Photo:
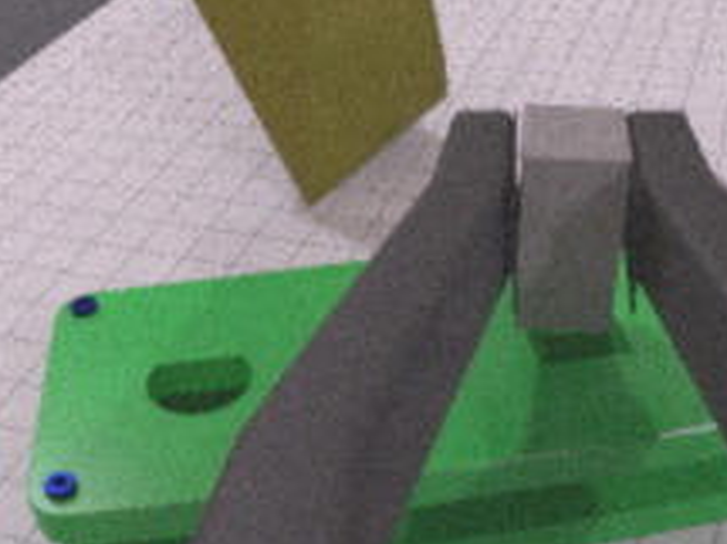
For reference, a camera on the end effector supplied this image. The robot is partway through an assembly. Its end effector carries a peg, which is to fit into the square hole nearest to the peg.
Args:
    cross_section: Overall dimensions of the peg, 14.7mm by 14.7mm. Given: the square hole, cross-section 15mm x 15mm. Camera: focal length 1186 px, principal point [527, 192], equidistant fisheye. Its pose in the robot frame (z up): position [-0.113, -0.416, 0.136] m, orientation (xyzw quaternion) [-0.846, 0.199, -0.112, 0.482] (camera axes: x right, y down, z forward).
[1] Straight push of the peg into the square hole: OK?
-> Not yet. Tilt the peg's tail end 3° left and 3° away from the camera, pivoting on its tip. Turn it 13° counterclockwise, as seen from its tail end. Move the peg 2.1 mm right and 0.7 mm away from the camera. Then slide it straight in.

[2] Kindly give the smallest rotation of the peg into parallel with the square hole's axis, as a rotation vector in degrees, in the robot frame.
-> [-4, -1, 0]

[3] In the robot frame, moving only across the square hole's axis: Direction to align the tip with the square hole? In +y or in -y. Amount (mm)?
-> -y, 0.4 mm

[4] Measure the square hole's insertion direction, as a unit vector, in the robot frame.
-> [0.00, 0.00, -1.00]

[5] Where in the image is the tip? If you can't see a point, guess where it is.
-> [561, 300]

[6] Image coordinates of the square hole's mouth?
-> [574, 330]

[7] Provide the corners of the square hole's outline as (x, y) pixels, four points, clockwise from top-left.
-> [517, 309], [606, 297], [633, 351], [538, 365]

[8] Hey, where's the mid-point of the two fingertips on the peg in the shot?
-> [569, 161]

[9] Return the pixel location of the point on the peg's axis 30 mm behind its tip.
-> [575, 135]

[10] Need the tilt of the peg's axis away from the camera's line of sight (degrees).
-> 51°

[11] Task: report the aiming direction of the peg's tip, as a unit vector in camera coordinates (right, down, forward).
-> [-0.05, 0.83, 0.56]

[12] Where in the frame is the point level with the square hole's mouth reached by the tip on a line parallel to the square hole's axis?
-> [561, 332]

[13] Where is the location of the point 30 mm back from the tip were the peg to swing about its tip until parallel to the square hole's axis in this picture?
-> [564, 129]

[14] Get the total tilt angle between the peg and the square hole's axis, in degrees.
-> 4°
